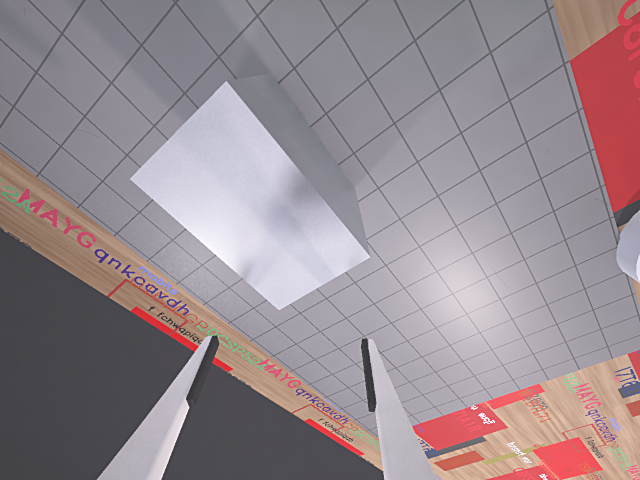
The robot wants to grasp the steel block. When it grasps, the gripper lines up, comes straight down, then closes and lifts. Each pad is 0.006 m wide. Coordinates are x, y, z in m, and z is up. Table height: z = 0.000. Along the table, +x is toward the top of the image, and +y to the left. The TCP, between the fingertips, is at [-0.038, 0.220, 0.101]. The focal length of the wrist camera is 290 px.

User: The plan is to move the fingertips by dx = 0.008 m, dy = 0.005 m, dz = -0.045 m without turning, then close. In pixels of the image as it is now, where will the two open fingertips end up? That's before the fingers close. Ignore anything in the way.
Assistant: [233, 266] and [346, 268]

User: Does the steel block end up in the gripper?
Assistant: No.
